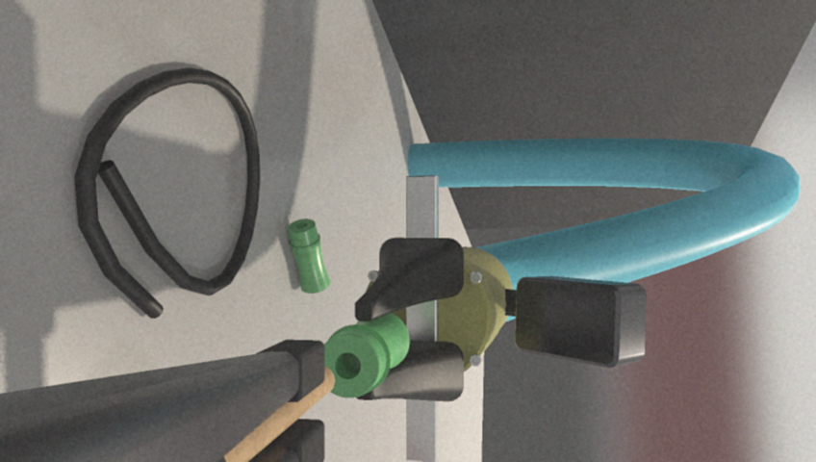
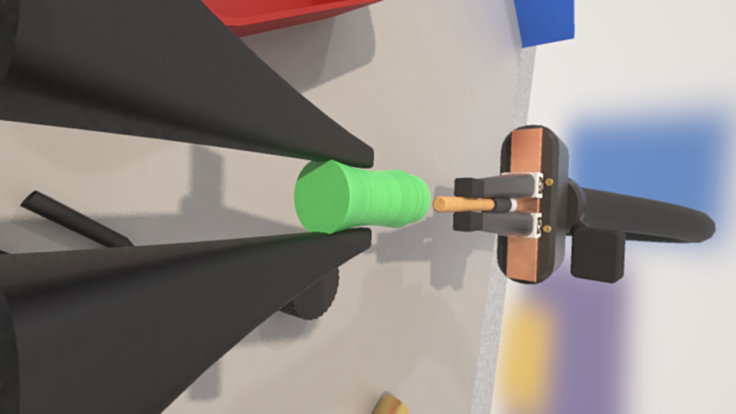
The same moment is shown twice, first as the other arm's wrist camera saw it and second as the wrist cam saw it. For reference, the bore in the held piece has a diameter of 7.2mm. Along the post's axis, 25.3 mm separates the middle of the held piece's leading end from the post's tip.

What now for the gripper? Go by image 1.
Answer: Shift the held piece 2 mm toward the top of the picture. Then guide it straight on.
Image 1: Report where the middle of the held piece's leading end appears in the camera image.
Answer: (347, 366)
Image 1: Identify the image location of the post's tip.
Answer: (321, 379)
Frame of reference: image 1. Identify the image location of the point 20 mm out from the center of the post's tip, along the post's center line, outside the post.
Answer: (342, 363)
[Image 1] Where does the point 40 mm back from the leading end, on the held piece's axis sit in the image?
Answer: (377, 342)
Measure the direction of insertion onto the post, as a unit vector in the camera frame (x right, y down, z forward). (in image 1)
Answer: [-0.16, 0.00, -0.99]
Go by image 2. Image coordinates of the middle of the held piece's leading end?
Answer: (408, 199)
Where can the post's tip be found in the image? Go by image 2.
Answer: (439, 204)
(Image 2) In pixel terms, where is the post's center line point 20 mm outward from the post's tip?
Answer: (415, 204)
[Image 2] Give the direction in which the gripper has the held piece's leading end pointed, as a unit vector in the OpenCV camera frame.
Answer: [0.60, 0.00, 0.80]
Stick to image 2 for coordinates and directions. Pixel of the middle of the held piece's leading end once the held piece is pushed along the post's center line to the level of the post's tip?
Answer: (439, 200)
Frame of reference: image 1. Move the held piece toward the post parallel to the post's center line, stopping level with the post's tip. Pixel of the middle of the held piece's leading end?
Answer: (321, 387)
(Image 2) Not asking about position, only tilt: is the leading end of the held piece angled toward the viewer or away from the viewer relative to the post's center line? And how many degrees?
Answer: 0°
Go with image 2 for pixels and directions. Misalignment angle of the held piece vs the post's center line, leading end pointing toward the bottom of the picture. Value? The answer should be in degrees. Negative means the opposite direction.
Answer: 0
